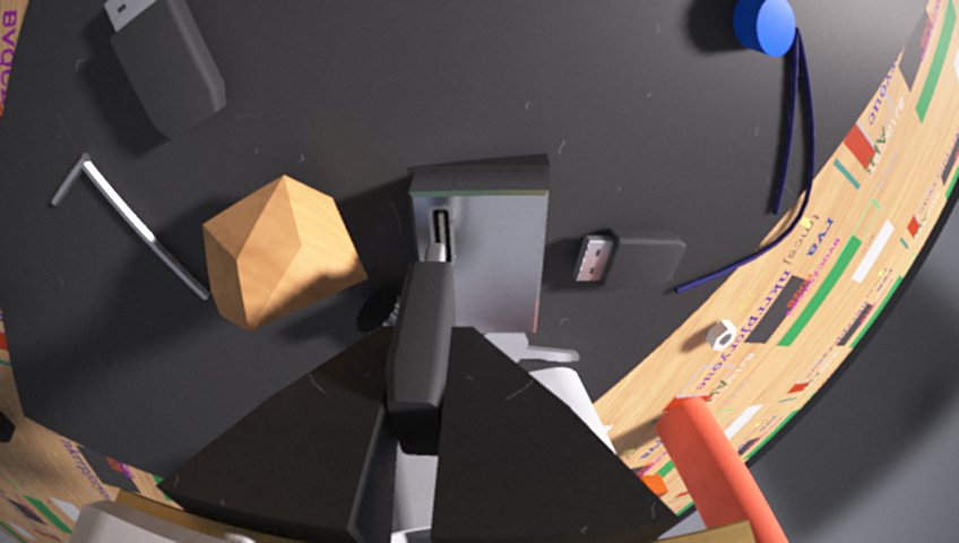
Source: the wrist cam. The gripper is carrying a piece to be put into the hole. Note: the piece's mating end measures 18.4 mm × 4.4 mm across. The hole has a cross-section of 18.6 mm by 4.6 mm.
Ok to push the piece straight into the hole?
Yes. It's lined up and straight, so guide it straight in.
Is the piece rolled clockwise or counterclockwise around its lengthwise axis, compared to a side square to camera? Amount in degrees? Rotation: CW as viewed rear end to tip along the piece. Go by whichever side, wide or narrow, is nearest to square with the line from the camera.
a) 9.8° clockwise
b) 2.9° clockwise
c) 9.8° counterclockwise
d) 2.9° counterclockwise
c
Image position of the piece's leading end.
(437, 272)
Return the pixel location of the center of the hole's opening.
(442, 237)
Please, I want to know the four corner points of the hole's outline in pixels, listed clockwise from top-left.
(432, 209), (448, 209), (452, 263), (436, 263)
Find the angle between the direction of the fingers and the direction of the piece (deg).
0.3°
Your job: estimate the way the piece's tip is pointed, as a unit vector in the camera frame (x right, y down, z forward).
[0.00, -0.60, 0.80]
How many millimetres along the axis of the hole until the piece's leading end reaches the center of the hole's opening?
16.9 mm
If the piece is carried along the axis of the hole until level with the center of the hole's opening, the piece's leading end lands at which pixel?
(442, 237)
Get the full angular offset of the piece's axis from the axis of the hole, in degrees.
0.3°
